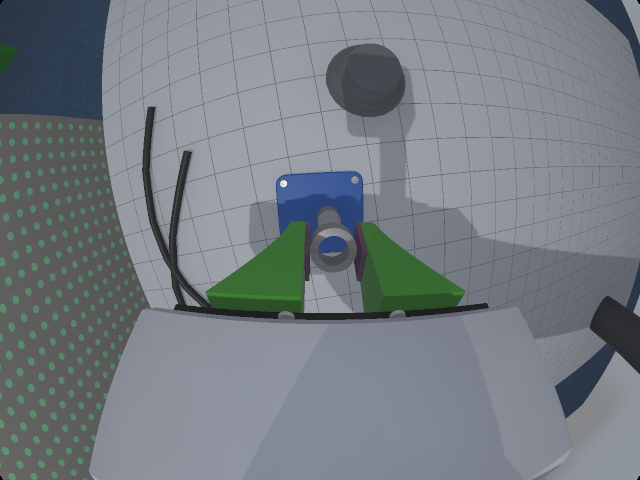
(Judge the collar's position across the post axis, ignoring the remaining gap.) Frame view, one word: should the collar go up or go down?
up
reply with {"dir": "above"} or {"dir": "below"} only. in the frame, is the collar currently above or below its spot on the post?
{"dir": "below"}
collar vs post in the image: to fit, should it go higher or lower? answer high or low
high
